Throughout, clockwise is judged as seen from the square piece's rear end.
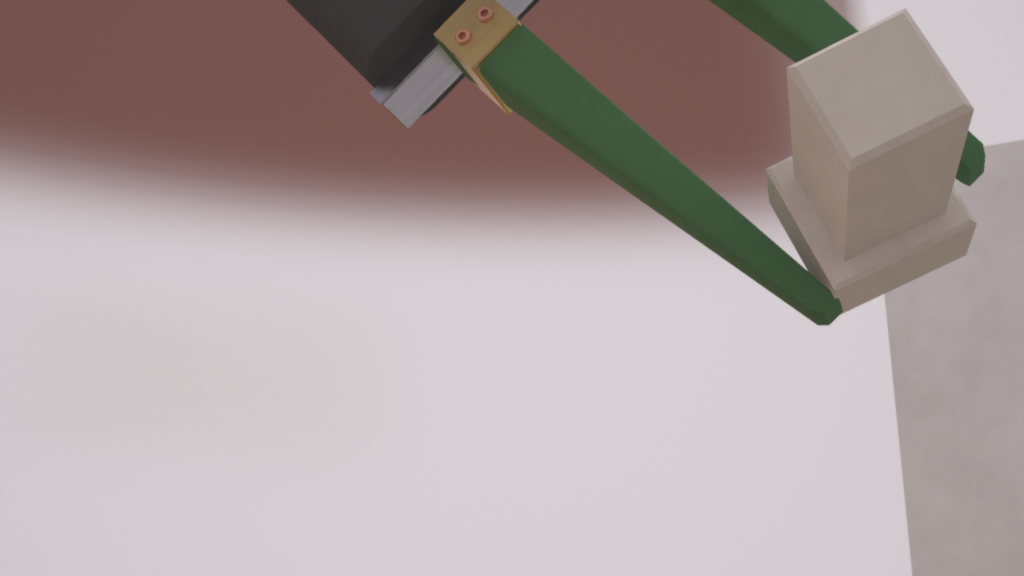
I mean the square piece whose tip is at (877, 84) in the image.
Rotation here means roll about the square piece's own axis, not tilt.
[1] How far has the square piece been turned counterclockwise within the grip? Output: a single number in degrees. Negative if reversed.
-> +19
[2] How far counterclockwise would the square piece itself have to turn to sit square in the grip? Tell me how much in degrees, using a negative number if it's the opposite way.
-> -19
